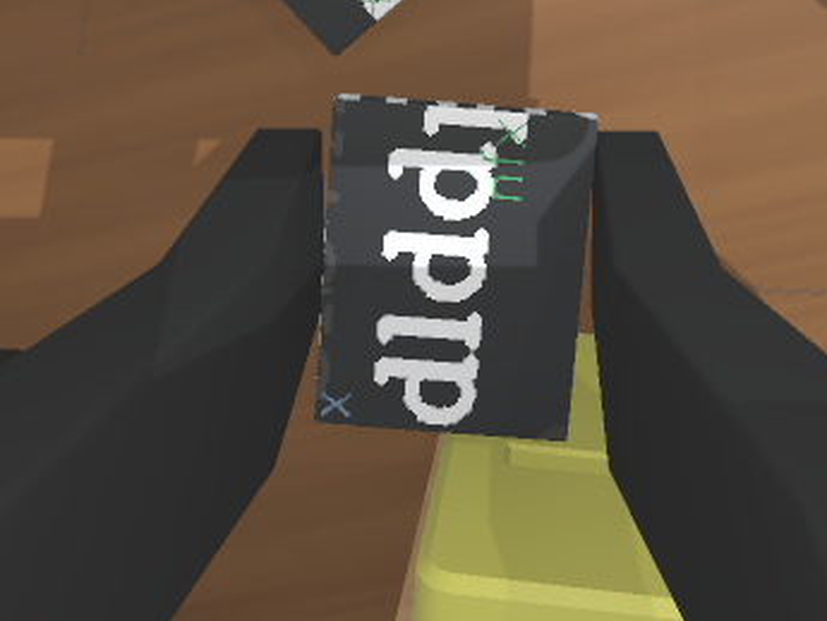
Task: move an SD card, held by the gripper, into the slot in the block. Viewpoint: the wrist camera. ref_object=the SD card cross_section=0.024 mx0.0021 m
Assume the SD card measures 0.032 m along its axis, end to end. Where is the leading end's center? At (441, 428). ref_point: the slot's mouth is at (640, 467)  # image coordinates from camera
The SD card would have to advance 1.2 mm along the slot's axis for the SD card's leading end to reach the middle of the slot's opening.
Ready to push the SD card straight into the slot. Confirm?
No. Tilt the SD card's back end 2° toward the camera, pivoting on its leading end. Turn it 4° clockwise, as seen from its back end. Move the SD card 19.1 mm right and 1.2 mm toward the camera. Then push it straight in.
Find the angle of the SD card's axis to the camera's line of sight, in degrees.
62
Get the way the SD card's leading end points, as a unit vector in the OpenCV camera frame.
[-0.08, 0.97, 0.21]
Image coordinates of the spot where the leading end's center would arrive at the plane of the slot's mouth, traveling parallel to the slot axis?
(440, 439)
